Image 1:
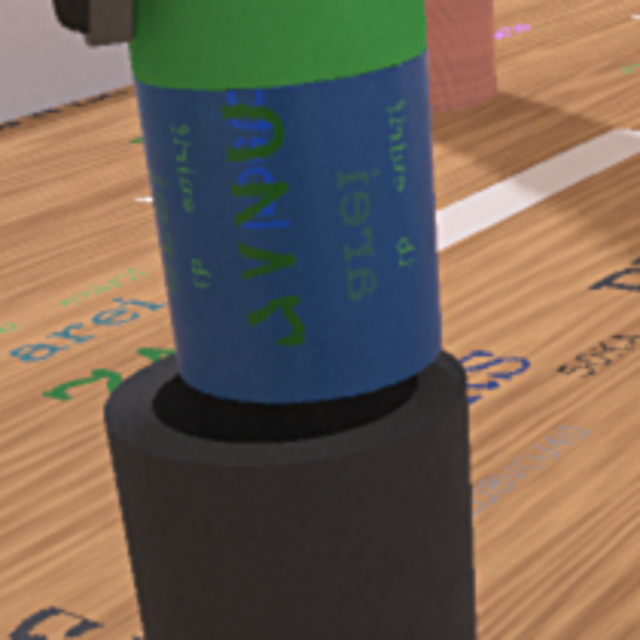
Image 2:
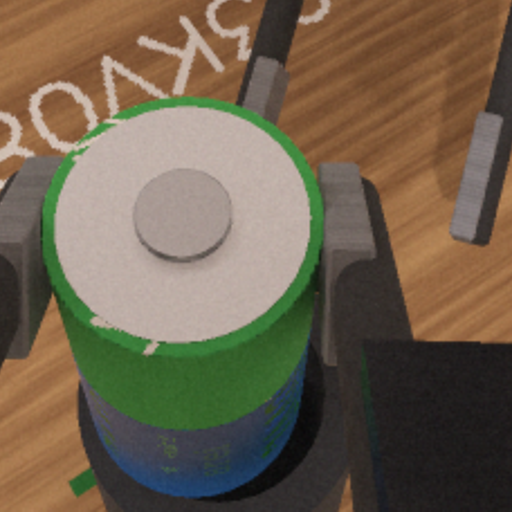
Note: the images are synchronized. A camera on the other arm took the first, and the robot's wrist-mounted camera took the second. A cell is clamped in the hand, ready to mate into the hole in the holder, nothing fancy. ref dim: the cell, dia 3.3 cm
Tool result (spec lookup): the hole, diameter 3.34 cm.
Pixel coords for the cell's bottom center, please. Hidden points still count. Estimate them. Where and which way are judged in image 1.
(310, 354)

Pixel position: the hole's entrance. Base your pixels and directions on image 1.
(285, 389)

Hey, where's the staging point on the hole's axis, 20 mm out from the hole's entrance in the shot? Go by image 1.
(267, 227)

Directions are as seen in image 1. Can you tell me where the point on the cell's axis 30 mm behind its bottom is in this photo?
(284, 99)

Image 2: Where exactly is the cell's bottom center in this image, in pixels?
(196, 386)

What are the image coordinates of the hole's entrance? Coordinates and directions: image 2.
(221, 391)

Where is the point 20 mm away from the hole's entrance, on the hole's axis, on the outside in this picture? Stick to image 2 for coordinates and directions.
(219, 346)

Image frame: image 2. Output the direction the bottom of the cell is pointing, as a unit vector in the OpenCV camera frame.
[-0.03, 0.60, 0.80]

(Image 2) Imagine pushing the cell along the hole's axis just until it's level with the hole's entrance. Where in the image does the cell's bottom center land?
(196, 394)

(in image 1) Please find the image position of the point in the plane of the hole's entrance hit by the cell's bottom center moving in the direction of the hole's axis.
(313, 382)

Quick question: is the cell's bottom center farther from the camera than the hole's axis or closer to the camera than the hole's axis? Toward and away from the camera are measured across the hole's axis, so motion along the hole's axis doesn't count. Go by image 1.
Farther

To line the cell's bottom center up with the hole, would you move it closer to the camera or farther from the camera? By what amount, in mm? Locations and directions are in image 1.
Closer, 1.4 mm

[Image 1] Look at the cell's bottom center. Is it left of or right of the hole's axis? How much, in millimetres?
Right, 3.6 mm

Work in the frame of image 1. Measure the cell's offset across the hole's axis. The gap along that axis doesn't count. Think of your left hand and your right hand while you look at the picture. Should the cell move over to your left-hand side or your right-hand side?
It should move over to the left-hand side.
